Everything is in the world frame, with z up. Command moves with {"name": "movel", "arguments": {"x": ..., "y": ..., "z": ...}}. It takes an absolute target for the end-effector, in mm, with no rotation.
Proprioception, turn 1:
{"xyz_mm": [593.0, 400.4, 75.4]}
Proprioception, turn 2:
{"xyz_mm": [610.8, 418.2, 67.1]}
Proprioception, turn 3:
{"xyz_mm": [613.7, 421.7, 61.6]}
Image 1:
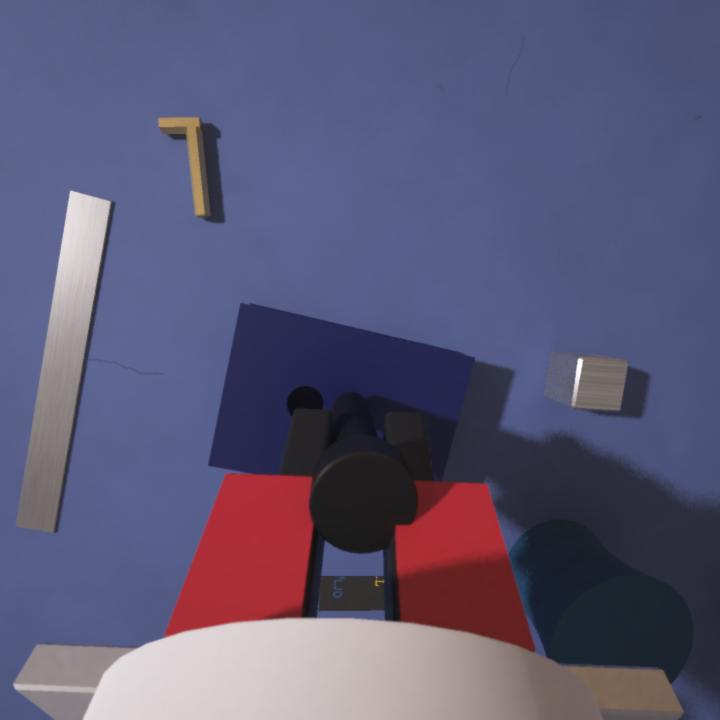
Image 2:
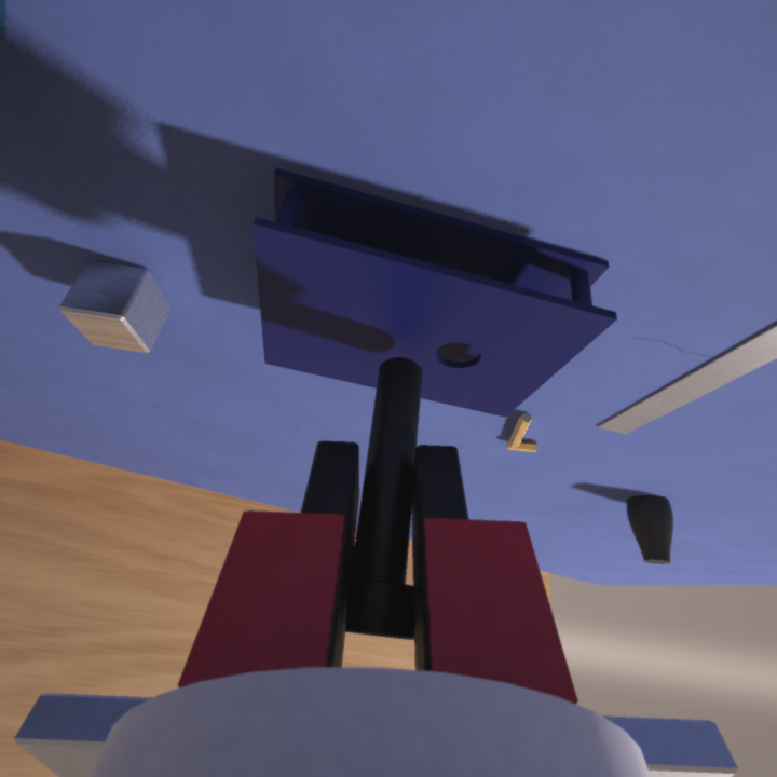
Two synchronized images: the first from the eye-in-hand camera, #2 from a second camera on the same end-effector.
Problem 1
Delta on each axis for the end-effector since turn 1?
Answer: [20.7, 21.3, -13.8]
